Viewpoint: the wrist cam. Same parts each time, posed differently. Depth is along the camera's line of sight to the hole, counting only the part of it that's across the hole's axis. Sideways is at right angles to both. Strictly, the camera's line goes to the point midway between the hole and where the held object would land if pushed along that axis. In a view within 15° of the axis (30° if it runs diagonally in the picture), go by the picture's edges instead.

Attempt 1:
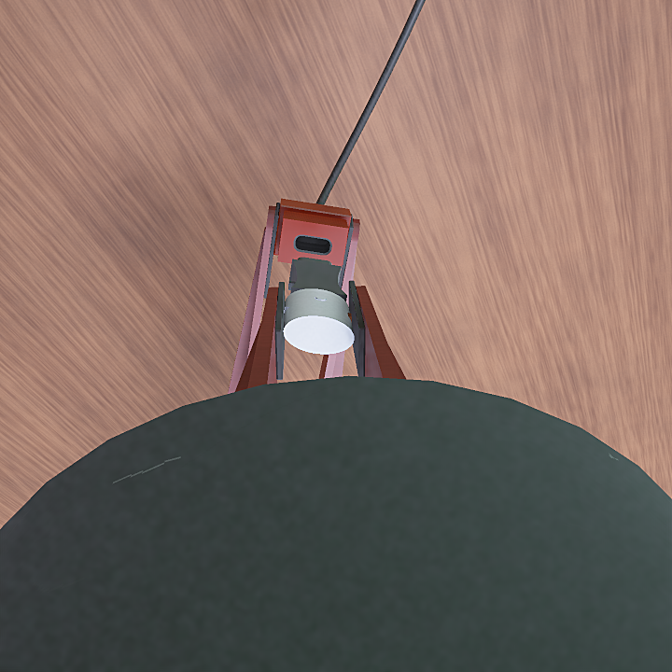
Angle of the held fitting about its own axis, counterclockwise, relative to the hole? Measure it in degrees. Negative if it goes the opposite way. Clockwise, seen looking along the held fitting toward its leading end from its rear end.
0
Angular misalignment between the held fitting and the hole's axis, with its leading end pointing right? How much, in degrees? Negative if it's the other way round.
0
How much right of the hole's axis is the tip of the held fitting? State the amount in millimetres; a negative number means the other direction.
0.0

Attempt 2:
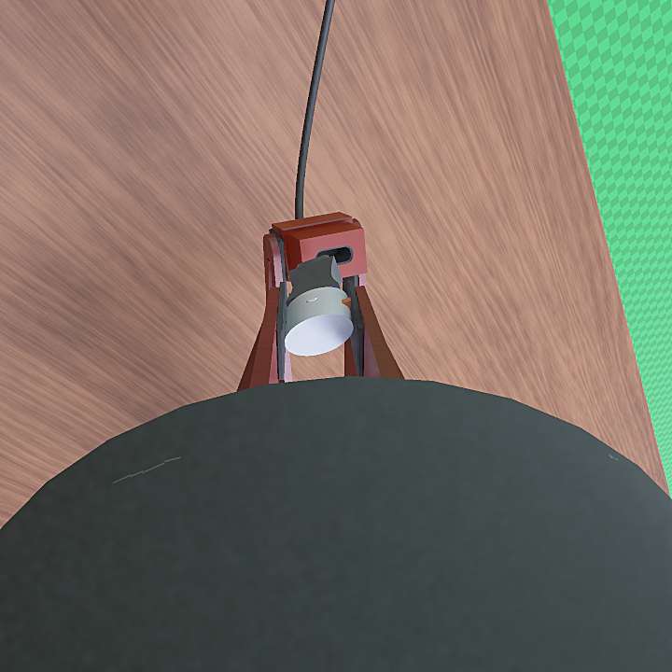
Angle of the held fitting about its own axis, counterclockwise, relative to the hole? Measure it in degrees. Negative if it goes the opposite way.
13
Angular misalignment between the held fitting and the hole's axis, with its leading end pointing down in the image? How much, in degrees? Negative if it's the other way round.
-13
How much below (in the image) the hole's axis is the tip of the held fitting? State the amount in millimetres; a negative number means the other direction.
5.1

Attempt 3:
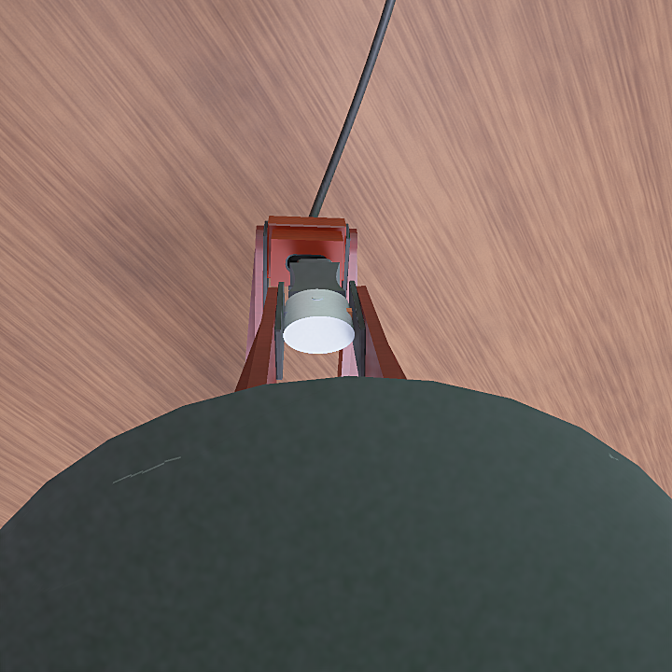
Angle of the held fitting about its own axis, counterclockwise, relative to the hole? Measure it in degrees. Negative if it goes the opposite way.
3
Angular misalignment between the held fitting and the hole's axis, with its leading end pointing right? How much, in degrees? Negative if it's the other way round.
0
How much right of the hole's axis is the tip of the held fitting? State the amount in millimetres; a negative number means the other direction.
2.1

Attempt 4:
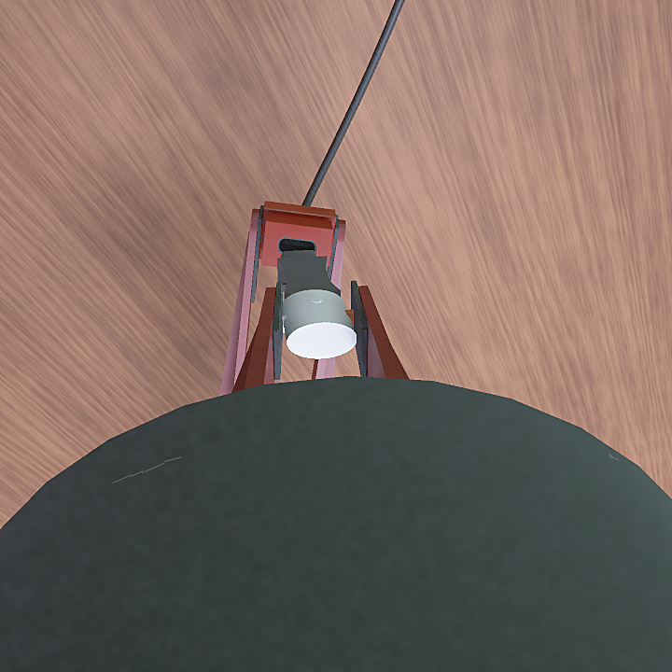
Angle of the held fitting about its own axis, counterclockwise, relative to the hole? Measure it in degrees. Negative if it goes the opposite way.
8
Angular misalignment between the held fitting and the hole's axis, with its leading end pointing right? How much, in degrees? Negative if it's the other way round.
-5
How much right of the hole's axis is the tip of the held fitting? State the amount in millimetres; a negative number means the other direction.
0.6

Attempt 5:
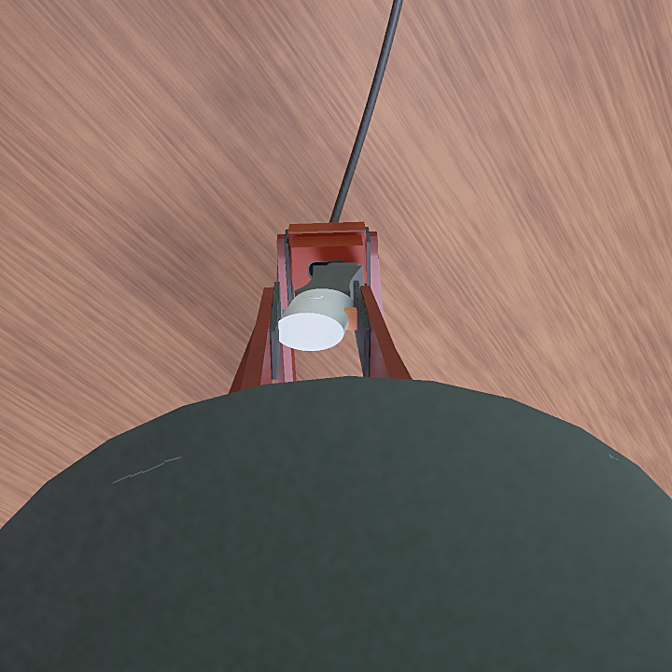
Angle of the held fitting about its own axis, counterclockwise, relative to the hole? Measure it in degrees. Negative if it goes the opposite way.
1
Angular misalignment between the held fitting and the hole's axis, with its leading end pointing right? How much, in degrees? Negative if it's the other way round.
9
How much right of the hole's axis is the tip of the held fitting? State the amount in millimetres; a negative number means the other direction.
4.6

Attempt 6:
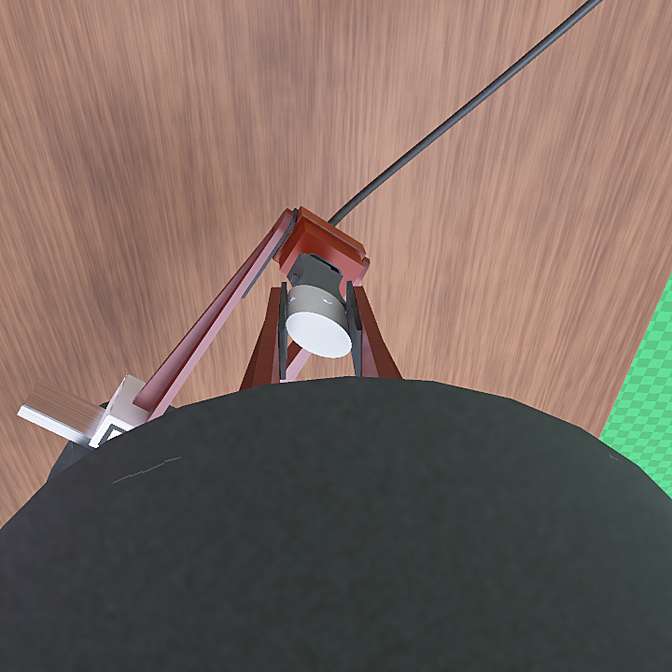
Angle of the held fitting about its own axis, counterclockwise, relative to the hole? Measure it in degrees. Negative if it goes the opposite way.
4
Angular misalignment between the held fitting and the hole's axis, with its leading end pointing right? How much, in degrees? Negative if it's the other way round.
2
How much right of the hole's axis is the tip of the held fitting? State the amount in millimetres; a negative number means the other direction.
-2.1

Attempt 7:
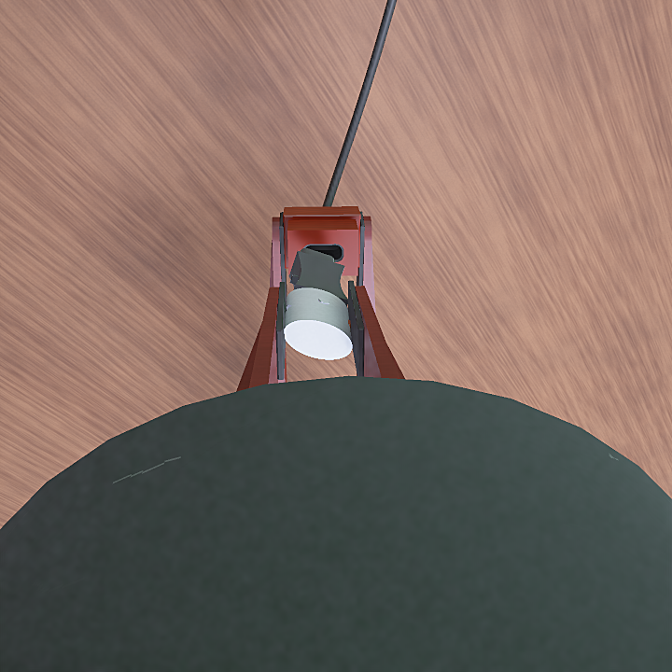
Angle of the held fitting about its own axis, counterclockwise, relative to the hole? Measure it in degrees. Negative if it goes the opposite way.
-19
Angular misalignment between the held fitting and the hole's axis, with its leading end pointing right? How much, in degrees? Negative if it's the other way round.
1
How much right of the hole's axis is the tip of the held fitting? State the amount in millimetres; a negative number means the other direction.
-2.0

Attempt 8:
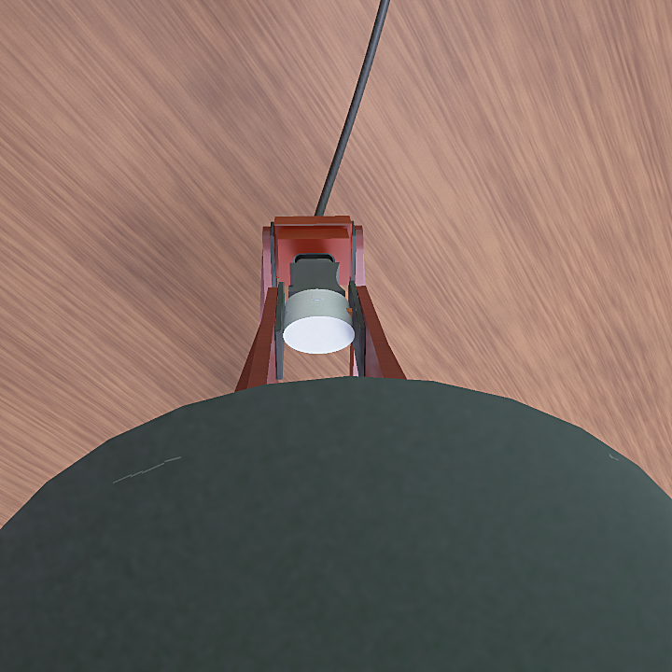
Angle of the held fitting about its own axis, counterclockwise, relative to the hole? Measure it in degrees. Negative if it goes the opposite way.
0
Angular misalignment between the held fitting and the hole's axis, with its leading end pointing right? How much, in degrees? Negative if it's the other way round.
0
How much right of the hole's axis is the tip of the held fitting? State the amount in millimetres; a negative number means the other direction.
0.0
